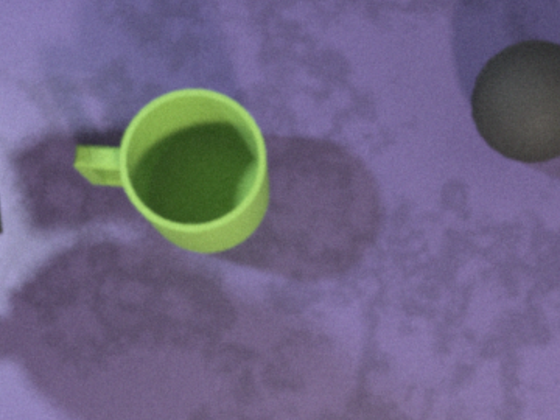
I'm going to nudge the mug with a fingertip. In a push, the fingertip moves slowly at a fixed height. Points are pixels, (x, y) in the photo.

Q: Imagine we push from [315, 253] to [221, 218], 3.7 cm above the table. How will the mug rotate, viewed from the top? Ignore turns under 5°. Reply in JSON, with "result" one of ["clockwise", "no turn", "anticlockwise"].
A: {"result": "clockwise"}
